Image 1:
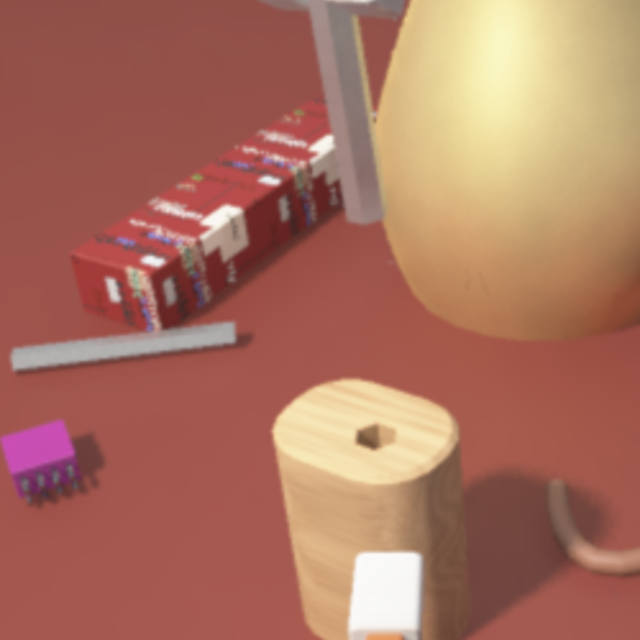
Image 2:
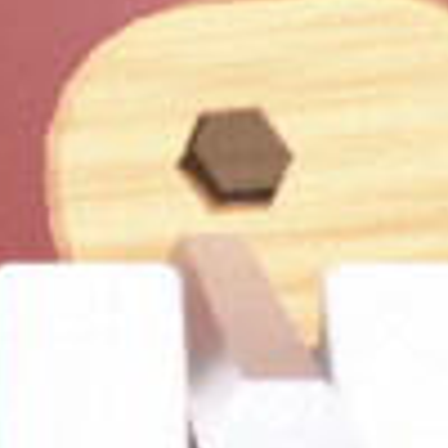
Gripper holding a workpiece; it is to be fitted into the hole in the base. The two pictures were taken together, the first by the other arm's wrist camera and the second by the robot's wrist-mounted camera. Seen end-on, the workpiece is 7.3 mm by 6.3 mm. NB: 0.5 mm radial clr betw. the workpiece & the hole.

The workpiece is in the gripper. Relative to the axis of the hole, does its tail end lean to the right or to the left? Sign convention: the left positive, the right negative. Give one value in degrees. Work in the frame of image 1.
3
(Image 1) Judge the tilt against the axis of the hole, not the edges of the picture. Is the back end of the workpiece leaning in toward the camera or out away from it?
away
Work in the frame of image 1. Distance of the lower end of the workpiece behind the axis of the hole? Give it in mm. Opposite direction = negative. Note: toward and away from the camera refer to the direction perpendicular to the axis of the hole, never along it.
3
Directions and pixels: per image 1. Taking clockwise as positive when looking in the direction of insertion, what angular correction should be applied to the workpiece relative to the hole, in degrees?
-6°
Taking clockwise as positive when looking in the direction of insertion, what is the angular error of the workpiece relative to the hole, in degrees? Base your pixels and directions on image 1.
6°
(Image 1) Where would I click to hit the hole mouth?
(376, 435)
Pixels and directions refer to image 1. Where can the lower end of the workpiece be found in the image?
(368, 215)
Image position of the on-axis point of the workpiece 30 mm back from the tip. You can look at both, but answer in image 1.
(337, 36)
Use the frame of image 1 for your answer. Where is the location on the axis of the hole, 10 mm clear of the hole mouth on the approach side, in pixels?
(371, 391)
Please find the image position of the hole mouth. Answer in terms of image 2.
(234, 162)
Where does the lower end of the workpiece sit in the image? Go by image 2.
(211, 285)
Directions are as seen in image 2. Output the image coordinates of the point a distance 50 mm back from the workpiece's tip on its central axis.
(269, 419)
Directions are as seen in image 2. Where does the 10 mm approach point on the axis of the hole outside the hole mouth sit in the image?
(228, 172)
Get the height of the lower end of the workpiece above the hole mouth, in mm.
43 mm
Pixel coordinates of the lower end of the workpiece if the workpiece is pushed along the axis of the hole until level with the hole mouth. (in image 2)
(240, 222)
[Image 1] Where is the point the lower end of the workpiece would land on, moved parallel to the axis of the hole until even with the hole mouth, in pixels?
(389, 422)
